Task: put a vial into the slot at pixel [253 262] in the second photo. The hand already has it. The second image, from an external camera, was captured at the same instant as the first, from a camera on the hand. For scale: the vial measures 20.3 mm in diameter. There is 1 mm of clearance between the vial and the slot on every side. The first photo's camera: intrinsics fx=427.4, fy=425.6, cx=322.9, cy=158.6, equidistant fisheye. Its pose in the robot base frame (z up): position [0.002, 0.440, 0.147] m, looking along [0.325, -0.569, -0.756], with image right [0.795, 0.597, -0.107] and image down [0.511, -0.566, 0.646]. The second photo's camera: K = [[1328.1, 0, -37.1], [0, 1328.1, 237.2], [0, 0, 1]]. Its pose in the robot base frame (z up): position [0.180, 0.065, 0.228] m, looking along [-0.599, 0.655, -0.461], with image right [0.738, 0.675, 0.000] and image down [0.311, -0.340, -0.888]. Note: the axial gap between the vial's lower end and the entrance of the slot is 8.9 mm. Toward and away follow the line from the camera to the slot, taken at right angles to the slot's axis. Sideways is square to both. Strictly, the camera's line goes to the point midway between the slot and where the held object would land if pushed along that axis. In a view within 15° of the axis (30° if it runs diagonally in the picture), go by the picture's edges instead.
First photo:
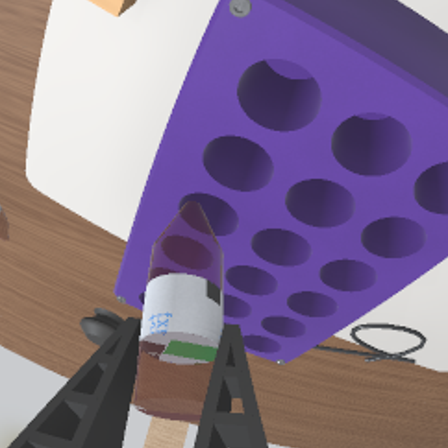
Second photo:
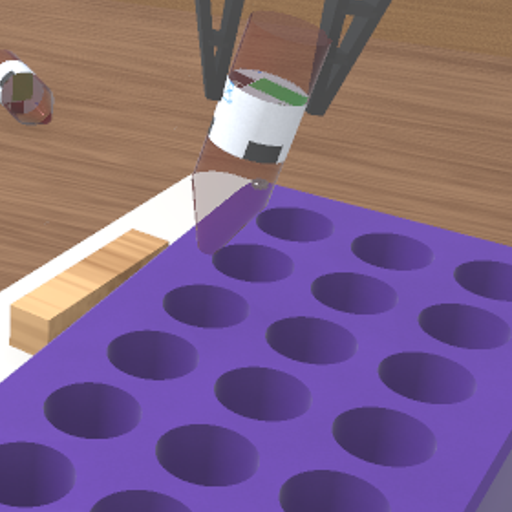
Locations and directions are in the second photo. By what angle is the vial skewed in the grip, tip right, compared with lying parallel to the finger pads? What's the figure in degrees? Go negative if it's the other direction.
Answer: -6

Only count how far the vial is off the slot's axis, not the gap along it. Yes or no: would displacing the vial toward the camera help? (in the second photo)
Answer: No

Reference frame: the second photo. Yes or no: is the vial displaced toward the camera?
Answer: Yes

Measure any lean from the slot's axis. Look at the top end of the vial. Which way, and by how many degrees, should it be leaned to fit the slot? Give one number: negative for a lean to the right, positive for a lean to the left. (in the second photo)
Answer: +13°

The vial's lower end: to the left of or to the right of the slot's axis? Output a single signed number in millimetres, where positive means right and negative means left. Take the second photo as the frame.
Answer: -12.3

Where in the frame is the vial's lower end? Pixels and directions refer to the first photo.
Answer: [192, 206]

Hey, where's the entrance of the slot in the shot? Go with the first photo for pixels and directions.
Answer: [237, 165]

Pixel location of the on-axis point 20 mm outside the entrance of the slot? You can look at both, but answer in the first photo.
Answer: [219, 214]

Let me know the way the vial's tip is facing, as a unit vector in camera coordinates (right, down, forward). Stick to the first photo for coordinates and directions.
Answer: [-0.13, -0.66, 0.74]

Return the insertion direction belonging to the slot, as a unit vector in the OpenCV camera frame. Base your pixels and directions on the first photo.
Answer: [0.11, -0.65, 0.76]

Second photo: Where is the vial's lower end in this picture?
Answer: [207, 249]

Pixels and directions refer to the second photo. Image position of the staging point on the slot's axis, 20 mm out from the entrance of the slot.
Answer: [260, 196]

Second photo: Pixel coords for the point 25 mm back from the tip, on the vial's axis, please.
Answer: [238, 166]

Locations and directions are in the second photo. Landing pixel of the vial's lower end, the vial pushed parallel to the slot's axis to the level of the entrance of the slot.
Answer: [204, 279]

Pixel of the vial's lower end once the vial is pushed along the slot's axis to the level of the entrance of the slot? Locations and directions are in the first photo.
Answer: [201, 186]

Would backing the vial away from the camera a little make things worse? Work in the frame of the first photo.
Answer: Yes

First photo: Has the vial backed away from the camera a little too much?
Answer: Yes
